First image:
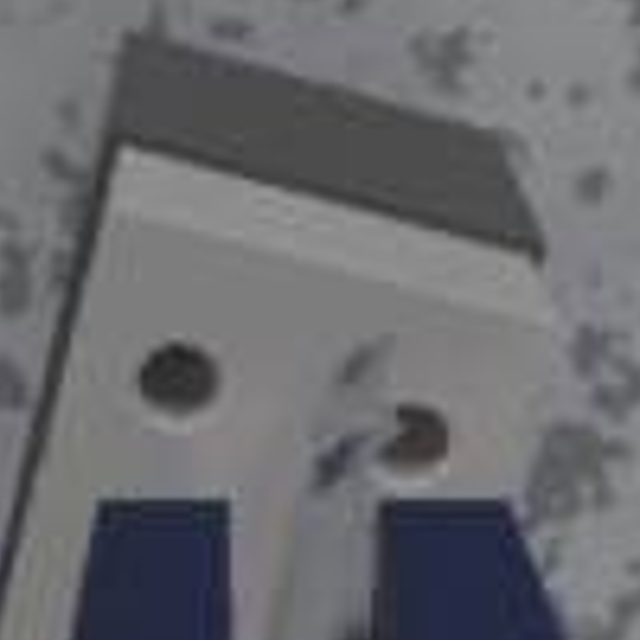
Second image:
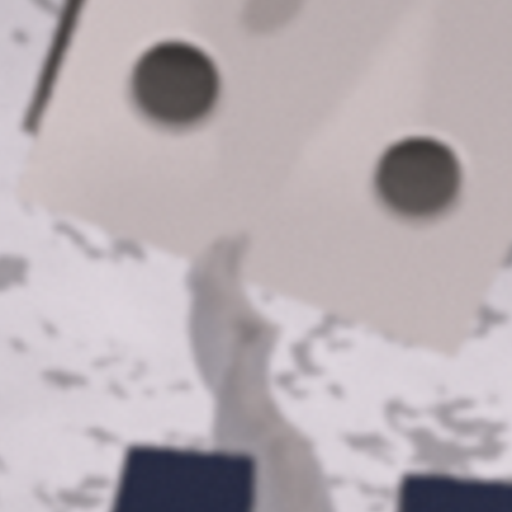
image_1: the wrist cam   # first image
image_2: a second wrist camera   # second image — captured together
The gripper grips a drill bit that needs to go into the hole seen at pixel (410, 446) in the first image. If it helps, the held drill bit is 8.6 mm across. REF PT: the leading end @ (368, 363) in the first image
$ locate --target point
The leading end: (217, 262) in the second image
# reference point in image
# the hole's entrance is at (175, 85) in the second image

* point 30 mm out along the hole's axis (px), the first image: (439, 577)
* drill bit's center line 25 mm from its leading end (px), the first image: (350, 468)
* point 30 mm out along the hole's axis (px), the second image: (155, 196)
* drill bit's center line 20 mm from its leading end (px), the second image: (240, 352)
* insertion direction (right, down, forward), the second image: [0.00, -0.49, 0.87]
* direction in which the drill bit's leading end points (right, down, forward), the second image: [-0.14, -0.50, 0.86]
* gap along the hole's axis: 11 mm
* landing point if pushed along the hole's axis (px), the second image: (221, 221)
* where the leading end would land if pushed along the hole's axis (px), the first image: (361, 325)
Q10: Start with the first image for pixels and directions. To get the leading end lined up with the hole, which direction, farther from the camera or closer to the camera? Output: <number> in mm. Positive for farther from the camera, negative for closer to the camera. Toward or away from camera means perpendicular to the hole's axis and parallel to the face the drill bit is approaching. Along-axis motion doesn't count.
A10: 15
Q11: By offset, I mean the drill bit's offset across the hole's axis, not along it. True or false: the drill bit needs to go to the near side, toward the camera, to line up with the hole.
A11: False
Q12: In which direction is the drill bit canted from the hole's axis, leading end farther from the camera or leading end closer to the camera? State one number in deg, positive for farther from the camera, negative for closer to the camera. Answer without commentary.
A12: 2
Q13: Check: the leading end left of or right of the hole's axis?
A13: left
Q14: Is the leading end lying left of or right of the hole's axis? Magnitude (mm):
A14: 2 mm left
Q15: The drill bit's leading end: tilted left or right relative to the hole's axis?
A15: right
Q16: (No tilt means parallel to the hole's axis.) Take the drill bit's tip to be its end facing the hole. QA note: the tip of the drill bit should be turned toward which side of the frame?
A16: Left
